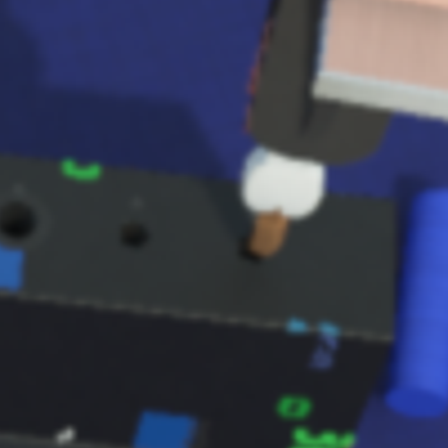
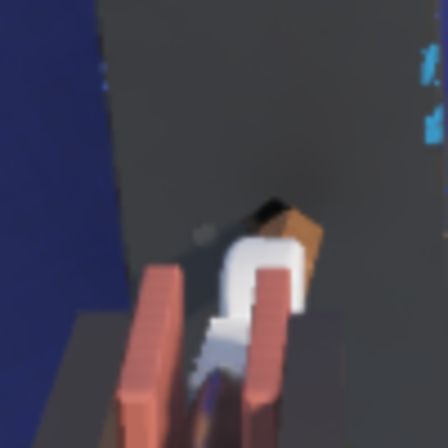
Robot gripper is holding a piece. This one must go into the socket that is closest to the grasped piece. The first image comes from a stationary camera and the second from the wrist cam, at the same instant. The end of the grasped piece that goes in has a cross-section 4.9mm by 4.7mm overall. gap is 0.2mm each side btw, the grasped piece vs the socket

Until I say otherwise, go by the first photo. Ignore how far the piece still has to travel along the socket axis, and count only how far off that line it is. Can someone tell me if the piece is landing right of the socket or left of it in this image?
It's landing right of it.

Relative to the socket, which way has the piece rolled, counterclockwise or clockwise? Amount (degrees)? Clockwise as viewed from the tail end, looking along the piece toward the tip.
clockwise, 3.8 deg

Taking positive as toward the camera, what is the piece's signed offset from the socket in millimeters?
+1.3 mm

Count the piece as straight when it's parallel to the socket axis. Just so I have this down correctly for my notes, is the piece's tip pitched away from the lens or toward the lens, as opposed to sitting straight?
Toward

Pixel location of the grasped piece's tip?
(264,243)

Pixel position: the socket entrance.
(252,248)

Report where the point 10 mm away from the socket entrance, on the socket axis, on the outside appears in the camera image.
(261,219)

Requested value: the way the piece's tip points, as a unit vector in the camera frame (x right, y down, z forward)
[-0.04, 0.56, 0.83]

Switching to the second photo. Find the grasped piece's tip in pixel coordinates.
(292,237)

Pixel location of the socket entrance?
(275,230)

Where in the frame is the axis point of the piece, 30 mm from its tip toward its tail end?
(244,393)

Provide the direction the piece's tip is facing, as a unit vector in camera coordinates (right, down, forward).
[0.06, -0.45, 0.89]

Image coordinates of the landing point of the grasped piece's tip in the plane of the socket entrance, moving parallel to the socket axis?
(294,215)

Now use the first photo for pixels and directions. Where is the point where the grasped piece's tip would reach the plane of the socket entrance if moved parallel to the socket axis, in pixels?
(259,257)

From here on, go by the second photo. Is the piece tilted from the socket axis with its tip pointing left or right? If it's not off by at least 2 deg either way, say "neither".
right

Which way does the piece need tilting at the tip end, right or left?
Left
